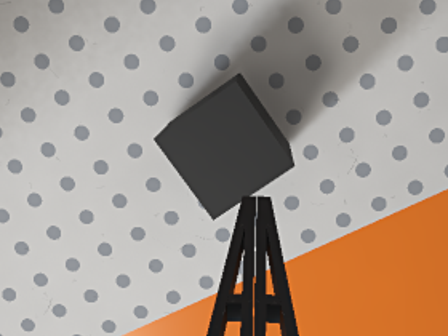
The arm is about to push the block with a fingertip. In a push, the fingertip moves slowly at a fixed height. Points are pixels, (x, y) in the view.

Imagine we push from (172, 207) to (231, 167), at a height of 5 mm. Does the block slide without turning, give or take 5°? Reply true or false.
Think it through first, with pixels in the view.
In the view, it goes mostly right.
The center of mass is at (227, 141). Projected to the push's height, it's at (229, 134).
The push's line passes below the center of mass.
Pushing right, below the center of mass, turns it counterclockwise.
Answer: false
